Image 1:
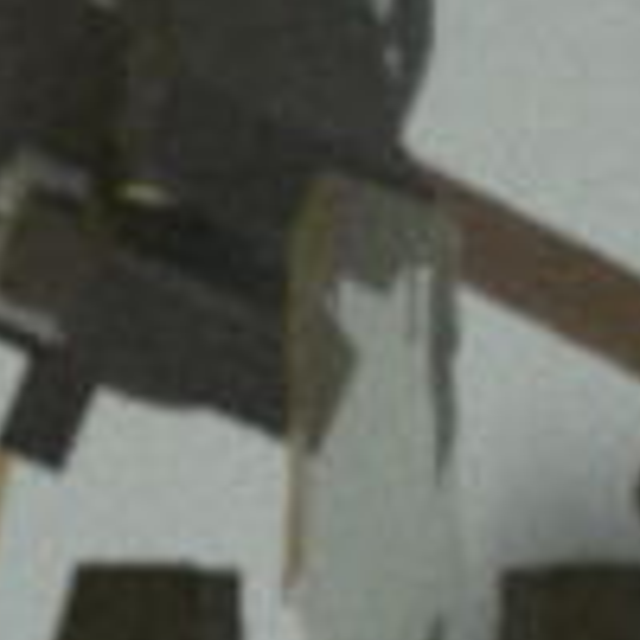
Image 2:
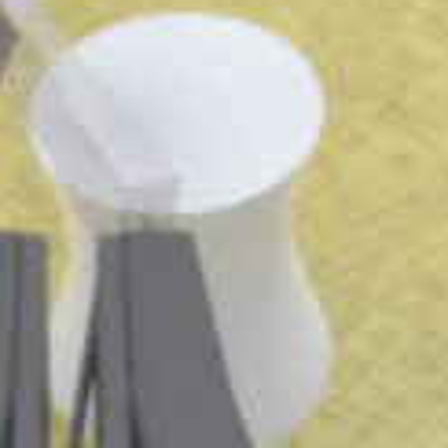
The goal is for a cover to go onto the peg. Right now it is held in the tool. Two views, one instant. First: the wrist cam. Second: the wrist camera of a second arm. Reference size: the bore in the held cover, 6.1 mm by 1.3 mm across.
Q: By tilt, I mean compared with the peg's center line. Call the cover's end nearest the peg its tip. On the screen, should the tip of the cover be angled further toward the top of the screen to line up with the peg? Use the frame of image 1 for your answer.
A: No
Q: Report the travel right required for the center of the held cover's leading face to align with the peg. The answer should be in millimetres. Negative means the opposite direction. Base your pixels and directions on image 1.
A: -9.7
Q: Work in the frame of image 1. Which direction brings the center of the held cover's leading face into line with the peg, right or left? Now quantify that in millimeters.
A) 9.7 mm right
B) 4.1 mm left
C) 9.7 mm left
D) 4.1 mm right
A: C
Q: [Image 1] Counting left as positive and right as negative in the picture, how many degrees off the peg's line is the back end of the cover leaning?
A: 10.2°
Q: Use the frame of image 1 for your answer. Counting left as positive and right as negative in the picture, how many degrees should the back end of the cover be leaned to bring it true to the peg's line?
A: -10.2°
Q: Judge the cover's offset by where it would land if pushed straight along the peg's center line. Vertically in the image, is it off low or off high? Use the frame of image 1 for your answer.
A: High
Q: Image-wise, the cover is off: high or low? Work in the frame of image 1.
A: High
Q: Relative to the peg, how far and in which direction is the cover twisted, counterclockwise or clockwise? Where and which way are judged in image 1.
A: It's twisted 5.1° counterclockwise.
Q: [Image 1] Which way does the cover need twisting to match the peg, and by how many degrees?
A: Clockwise, 5.1°
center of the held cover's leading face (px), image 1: (374, 225)
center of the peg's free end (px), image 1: (246, 234)
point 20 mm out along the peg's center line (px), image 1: (288, 245)
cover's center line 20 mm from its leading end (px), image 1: (374, 372)
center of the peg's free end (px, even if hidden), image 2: (100, 294)
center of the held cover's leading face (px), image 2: (148, 225)
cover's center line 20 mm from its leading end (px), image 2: (73, 120)
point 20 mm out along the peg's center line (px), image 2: (119, 184)
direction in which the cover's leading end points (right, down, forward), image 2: [0.39, 0.67, -0.63]
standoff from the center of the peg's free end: 1.6 mm
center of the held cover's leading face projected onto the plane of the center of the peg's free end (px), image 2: (146, 235)
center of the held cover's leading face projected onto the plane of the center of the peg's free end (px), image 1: (370, 224)
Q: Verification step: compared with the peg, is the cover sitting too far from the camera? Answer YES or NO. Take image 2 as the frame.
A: NO
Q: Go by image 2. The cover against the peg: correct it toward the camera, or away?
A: away
